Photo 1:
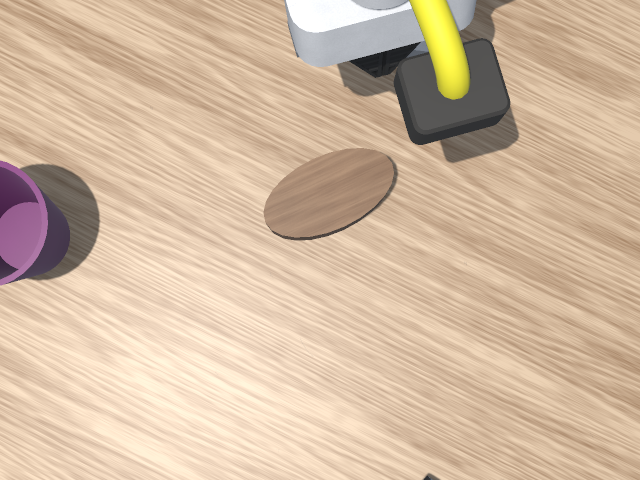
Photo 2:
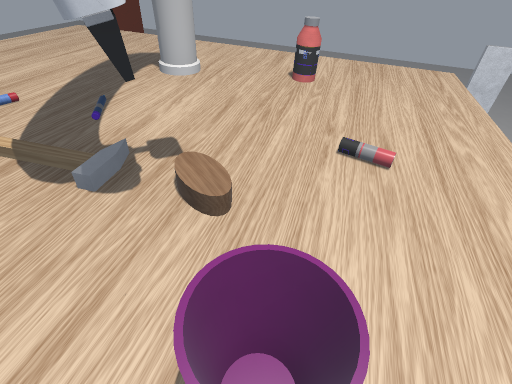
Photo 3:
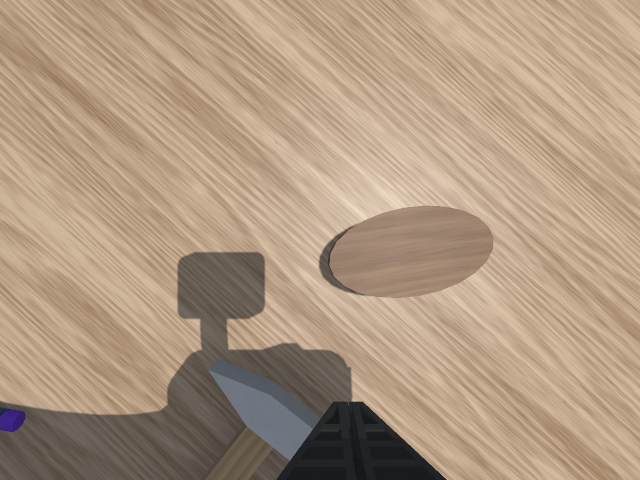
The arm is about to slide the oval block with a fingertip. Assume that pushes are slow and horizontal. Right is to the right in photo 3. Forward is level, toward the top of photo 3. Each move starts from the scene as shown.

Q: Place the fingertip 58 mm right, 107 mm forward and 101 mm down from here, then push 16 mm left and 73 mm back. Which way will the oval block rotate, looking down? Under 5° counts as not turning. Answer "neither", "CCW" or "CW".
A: CW

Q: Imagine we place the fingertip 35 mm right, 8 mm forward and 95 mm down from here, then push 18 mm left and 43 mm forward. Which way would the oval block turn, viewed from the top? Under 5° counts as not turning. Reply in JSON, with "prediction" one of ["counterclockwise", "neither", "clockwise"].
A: {"prediction": "clockwise"}

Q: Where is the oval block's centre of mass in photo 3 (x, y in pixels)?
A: [405, 251]

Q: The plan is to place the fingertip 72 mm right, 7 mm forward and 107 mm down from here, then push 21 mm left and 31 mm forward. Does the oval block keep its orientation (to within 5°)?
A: Yes.

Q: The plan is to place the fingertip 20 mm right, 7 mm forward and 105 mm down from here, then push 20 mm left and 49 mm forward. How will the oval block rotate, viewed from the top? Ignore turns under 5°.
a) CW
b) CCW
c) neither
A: a

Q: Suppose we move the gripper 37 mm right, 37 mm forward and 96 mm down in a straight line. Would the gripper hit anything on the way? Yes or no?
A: Yes

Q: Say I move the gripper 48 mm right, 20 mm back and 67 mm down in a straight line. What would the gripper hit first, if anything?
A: Nothing

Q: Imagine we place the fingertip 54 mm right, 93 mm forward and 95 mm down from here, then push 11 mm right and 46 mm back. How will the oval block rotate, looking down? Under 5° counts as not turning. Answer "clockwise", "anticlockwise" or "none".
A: clockwise

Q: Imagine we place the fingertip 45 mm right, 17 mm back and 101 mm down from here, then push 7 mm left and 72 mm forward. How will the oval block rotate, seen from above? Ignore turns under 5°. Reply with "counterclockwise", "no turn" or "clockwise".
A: clockwise

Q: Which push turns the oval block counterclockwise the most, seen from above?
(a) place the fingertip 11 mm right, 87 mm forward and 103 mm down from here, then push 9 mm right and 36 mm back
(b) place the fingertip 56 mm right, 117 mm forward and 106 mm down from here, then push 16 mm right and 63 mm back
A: (a)
